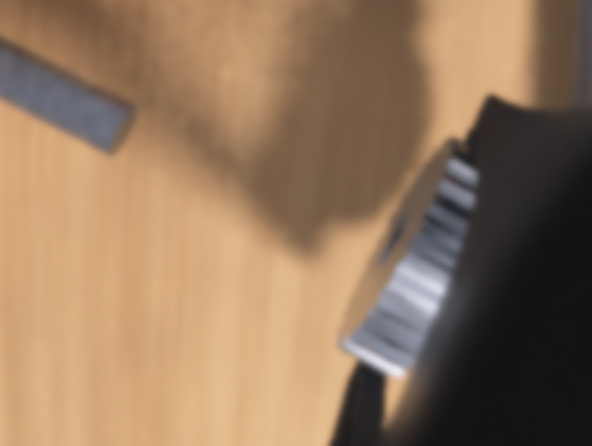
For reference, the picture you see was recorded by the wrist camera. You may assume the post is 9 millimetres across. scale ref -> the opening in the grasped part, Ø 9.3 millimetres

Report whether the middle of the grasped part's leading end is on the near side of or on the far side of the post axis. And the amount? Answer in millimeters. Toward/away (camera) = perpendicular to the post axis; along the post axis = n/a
Unclear from this view: probably between 8 mm to the near side and 2 mm to the far side. A closer look or another angle would help.

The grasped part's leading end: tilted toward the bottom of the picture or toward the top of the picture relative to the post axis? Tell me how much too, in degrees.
up, 3 degrees
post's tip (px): [124, 131]
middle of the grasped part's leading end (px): [393, 240]
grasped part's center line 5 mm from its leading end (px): [422, 256]
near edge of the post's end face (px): [118, 128]
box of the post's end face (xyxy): [109, 104, 138, 157]
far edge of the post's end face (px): [129, 133]
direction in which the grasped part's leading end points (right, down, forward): [-0.87, -0.48, -0.13]
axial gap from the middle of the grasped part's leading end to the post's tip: 44 mm
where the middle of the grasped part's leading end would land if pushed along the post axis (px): [132, 110]
